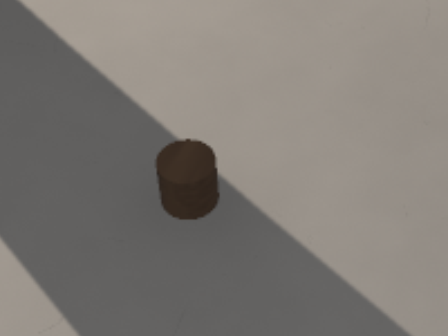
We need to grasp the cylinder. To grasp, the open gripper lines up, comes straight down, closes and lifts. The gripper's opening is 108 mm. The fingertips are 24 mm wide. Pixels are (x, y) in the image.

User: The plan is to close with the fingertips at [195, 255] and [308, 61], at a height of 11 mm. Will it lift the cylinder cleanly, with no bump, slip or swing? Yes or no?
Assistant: No
